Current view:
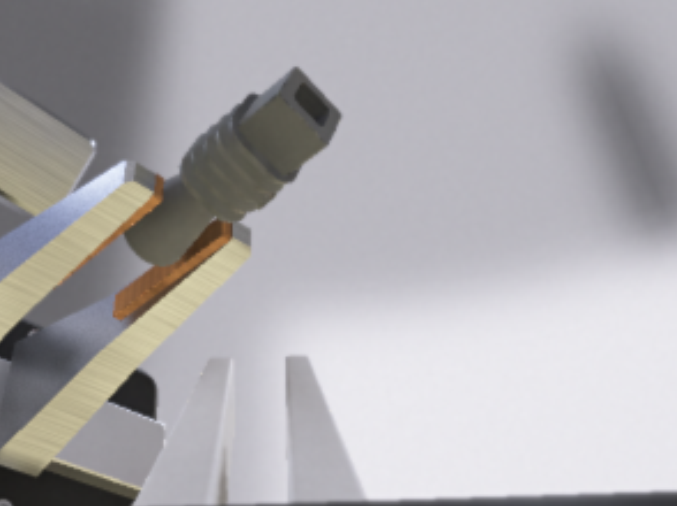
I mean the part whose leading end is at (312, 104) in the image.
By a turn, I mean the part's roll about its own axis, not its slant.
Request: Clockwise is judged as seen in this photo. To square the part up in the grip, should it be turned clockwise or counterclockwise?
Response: counterclockwise

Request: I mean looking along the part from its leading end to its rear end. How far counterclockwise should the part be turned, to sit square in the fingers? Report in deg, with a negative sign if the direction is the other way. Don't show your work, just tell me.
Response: 23

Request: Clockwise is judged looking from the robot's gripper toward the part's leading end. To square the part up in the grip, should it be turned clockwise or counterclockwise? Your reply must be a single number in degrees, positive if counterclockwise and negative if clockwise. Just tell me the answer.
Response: -23

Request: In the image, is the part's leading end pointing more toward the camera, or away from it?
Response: toward

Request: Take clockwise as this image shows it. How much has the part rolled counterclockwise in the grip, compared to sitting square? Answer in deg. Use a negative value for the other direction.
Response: -23
